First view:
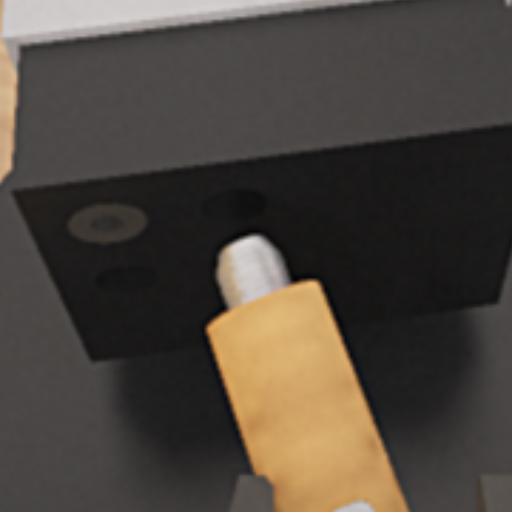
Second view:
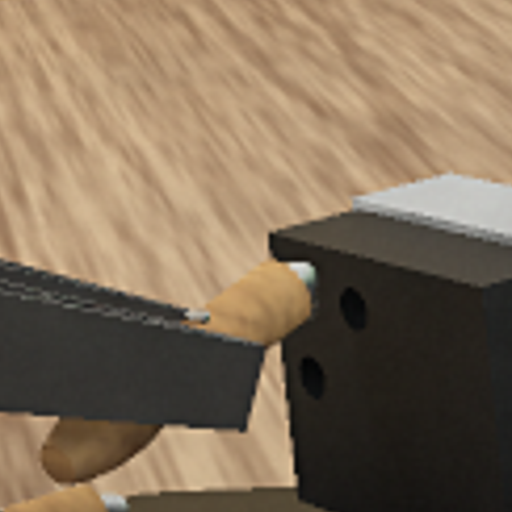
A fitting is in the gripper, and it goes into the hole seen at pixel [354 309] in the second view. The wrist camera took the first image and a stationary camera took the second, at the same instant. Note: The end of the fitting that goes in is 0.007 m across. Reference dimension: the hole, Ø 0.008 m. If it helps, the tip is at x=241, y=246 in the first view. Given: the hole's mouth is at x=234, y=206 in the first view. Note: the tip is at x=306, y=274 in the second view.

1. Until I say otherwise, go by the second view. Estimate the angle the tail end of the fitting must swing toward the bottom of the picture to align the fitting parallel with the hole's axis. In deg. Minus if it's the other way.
-17
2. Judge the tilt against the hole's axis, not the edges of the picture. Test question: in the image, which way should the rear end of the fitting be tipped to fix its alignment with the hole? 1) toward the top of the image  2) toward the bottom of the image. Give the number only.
1
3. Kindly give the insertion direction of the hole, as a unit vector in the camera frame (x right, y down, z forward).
[0.88, -0.15, 0.46]
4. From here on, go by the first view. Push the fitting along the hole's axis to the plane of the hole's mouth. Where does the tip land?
x=233, y=168
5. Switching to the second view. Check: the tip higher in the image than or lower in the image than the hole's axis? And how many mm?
8 mm higher
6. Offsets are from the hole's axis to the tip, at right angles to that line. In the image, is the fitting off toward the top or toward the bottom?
Top
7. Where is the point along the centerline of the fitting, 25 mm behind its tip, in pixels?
x=217, y=342
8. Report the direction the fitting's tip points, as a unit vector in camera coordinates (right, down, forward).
[0.69, -0.37, 0.62]
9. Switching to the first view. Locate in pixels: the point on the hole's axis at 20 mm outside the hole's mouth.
x=252, y=375
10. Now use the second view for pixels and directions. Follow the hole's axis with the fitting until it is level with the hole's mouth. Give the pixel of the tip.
x=350, y=262
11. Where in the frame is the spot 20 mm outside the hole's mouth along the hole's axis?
x=261, y=335
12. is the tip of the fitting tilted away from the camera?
yes
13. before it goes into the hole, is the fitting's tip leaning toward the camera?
no
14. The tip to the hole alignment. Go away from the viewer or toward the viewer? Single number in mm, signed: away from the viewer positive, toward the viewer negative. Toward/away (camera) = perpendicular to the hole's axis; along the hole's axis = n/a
3
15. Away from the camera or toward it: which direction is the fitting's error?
Toward the camera.
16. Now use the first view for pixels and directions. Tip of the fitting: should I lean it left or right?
Right.
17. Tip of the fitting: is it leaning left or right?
Left.
